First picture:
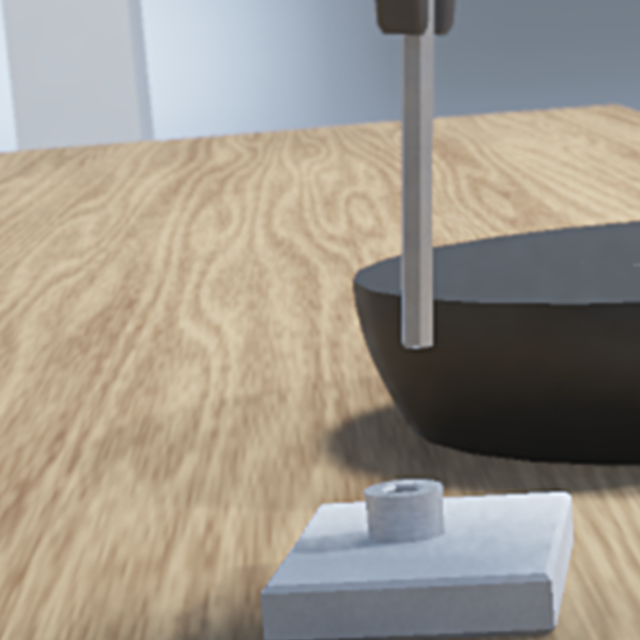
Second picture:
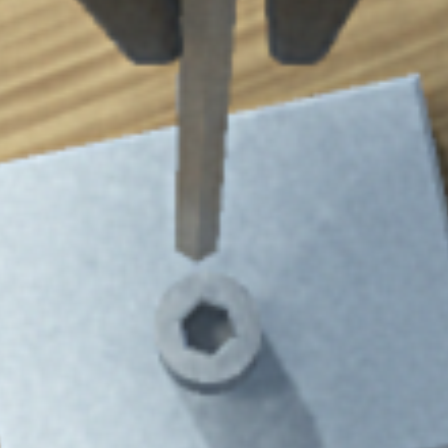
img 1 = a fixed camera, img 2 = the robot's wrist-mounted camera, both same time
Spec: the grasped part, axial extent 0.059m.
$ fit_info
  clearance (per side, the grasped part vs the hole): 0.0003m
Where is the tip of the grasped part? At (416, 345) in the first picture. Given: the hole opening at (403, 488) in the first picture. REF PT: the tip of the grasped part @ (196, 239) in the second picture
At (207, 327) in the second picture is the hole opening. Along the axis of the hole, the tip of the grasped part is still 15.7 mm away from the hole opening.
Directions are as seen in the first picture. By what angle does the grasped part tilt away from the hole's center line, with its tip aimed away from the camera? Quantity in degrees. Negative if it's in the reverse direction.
4
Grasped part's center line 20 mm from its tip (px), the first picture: (417, 159)
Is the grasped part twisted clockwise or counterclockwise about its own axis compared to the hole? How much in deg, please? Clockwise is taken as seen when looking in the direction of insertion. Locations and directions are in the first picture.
12° clockwise
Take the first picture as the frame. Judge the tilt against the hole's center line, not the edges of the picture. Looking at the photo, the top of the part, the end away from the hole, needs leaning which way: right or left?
left
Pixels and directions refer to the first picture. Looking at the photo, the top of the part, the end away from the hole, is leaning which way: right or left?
right
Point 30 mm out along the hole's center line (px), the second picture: (197, 225)
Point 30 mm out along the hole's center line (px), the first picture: (381, 214)
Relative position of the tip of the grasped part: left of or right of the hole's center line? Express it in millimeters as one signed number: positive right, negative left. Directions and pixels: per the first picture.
3
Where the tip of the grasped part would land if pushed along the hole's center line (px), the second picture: (201, 291)
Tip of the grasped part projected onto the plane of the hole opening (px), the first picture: (427, 487)
